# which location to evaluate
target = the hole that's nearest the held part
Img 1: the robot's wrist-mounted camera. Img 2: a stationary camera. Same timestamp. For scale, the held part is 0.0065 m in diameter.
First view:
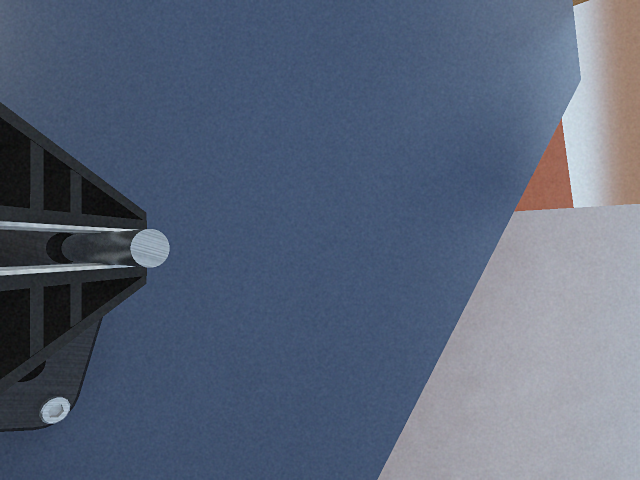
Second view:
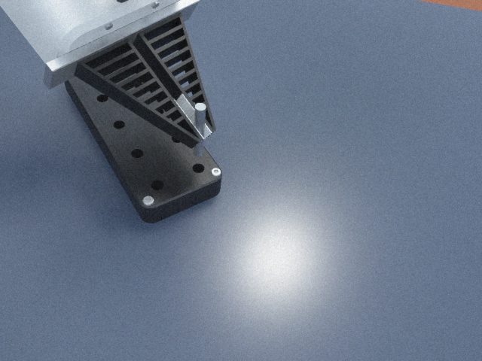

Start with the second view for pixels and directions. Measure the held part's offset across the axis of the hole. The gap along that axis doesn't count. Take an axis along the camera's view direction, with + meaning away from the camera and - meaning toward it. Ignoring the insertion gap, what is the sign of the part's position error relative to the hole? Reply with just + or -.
+
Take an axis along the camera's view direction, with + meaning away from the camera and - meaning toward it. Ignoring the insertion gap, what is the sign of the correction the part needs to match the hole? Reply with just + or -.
-
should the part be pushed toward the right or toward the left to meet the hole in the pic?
toward the right
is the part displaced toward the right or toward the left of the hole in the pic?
toward the left
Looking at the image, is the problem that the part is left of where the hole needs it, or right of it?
It's left of it.
